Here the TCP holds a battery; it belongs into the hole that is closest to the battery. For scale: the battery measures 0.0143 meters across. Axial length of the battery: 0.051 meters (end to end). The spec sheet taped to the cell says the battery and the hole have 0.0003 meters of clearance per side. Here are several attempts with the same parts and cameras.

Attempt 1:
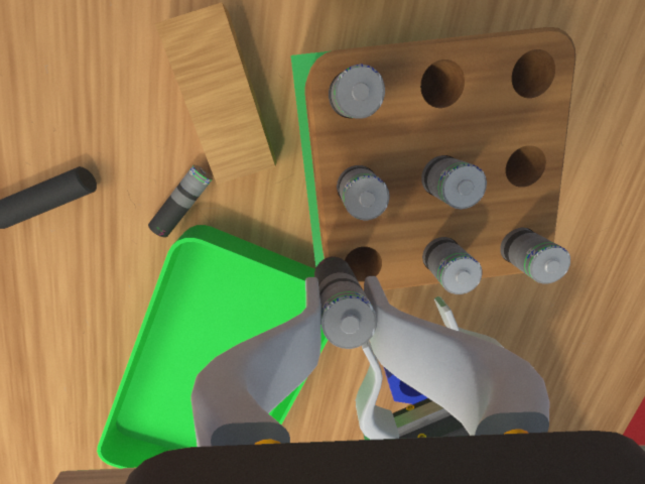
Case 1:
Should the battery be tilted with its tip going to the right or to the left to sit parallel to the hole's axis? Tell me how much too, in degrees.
3 deg right
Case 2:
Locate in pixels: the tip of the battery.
(332, 274)
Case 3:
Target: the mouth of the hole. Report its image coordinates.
(363, 264)
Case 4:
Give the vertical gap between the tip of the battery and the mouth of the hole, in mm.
1.3

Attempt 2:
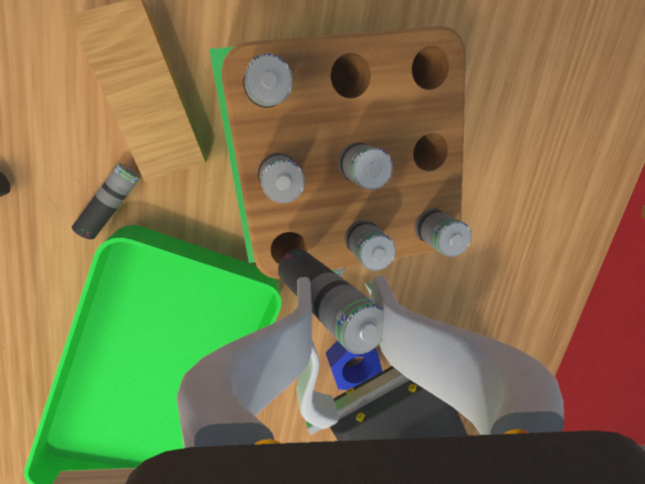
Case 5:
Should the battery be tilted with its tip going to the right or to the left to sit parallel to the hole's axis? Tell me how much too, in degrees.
14 deg right
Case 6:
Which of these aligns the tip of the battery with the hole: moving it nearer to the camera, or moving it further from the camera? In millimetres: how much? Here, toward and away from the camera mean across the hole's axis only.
2.8 mm nearer
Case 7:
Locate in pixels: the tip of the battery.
(295, 267)
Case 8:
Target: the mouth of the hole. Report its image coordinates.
(289, 249)
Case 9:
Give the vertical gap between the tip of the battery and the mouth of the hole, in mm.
12.4

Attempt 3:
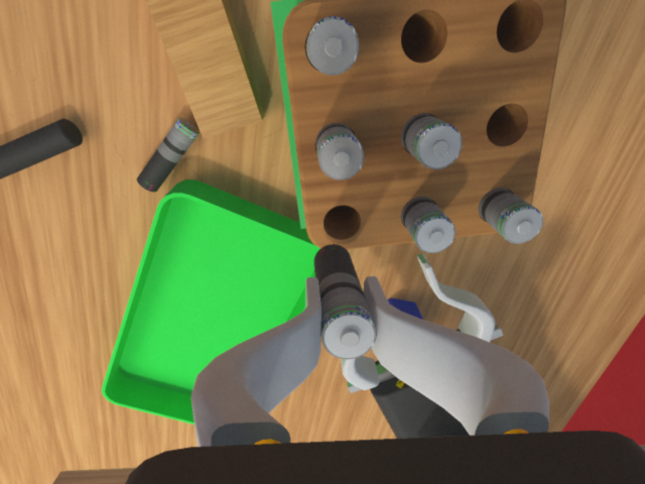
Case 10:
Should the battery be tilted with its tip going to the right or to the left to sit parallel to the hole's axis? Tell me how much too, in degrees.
2 deg right
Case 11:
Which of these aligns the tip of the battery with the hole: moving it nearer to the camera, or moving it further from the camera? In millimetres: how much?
10.1 mm nearer
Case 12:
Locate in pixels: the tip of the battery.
(332, 261)
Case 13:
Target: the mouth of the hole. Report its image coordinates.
(342, 222)
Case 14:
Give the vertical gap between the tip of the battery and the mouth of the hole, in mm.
10.9

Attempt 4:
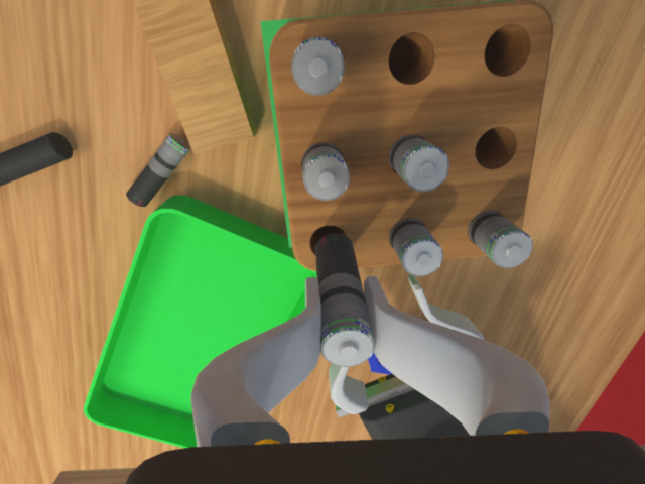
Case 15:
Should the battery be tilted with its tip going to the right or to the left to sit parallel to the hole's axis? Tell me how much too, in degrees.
1 deg left
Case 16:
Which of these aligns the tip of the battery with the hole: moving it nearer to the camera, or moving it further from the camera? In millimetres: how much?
0.6 mm nearer
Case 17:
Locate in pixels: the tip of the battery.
(334, 249)
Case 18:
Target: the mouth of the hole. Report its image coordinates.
(329, 243)
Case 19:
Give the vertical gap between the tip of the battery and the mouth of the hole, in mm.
4.6
